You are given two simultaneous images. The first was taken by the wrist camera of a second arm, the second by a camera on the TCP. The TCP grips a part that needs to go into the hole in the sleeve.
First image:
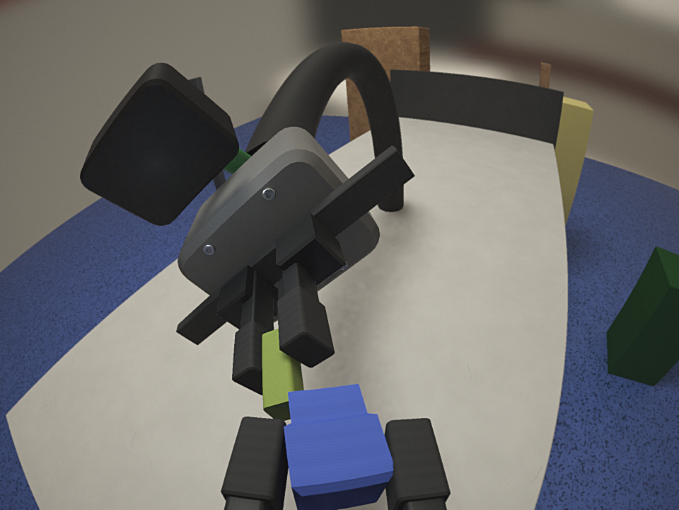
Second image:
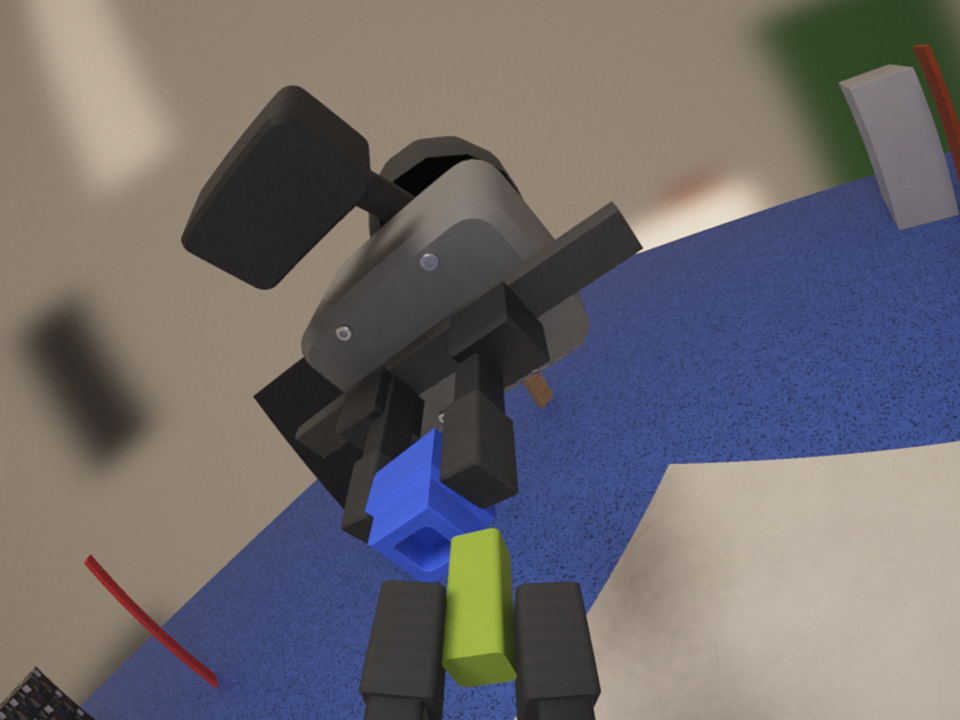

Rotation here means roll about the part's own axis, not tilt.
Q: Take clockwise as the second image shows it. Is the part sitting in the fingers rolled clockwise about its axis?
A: no
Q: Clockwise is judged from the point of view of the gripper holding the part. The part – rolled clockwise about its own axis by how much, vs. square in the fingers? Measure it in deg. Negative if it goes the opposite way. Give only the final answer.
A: -18
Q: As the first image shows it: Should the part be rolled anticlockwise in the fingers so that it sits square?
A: yes
